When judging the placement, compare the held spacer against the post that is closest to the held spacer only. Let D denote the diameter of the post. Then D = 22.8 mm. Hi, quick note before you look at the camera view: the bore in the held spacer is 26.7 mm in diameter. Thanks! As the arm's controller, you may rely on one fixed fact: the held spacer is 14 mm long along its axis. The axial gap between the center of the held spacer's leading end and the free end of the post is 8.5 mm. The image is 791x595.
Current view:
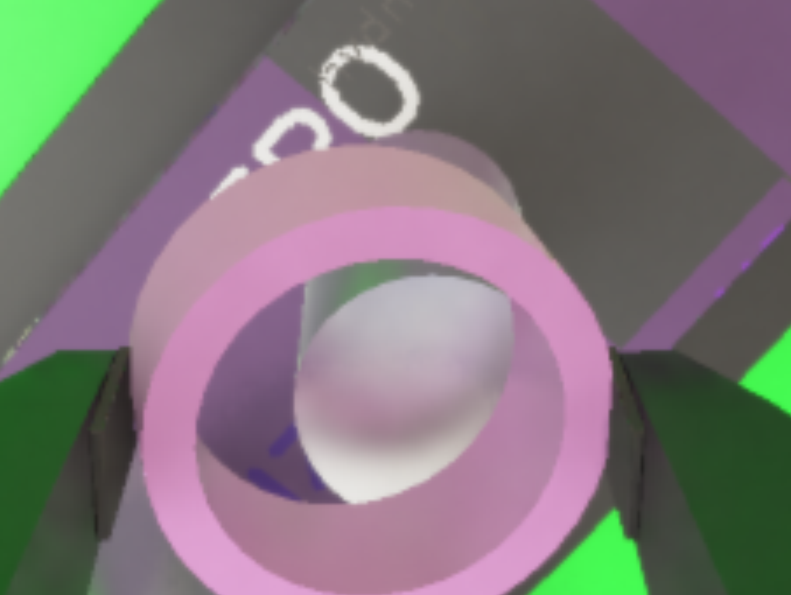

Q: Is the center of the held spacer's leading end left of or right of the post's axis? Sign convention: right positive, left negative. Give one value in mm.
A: -7
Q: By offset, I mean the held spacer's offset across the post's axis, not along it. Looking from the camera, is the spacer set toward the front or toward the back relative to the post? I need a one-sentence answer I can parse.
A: It is set toward the front.
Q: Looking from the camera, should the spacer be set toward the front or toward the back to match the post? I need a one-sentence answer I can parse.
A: It should be set toward the back.
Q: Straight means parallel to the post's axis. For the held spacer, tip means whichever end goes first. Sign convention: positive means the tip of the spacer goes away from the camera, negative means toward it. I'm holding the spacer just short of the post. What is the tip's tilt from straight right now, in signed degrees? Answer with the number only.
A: -3
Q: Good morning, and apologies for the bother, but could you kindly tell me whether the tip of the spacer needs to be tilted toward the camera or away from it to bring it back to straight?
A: Away
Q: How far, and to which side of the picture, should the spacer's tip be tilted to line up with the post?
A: 11° to the right
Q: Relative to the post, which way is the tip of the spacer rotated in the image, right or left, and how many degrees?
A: Left, 11 degrees
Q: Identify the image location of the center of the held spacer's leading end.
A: [347, 354]
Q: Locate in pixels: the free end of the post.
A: [430, 404]
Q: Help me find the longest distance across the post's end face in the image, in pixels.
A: 272
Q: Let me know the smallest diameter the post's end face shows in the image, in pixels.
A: 248
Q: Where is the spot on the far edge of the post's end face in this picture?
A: [432, 525]
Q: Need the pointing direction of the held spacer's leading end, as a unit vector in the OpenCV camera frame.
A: [-0.20, -0.31, 0.93]
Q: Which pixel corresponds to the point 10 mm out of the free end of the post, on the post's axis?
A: [434, 454]
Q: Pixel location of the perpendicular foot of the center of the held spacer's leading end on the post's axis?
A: [433, 446]
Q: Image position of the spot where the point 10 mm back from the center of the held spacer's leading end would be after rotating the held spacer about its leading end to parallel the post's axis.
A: [346, 404]
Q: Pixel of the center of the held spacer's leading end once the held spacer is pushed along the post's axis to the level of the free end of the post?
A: [348, 315]
